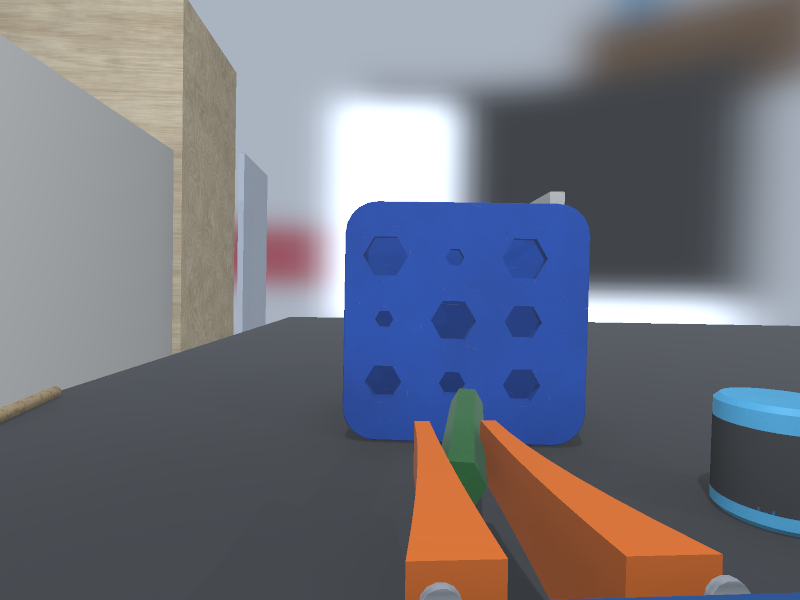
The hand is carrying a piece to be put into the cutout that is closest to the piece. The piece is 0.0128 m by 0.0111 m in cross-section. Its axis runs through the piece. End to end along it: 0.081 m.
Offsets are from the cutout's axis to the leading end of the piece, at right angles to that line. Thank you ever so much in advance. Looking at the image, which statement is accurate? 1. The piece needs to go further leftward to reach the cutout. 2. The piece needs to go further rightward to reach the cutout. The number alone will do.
1
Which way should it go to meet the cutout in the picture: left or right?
Left
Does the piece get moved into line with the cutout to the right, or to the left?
left
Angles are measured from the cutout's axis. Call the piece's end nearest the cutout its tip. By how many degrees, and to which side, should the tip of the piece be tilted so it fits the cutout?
7° to the left
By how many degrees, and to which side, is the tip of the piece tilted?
7° to the right
